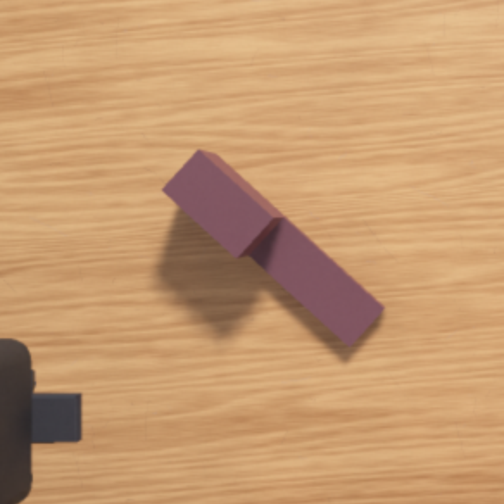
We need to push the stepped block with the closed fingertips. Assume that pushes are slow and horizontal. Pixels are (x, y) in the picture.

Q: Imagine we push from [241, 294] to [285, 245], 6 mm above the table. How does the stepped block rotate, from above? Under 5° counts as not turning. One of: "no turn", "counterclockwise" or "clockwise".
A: counterclockwise
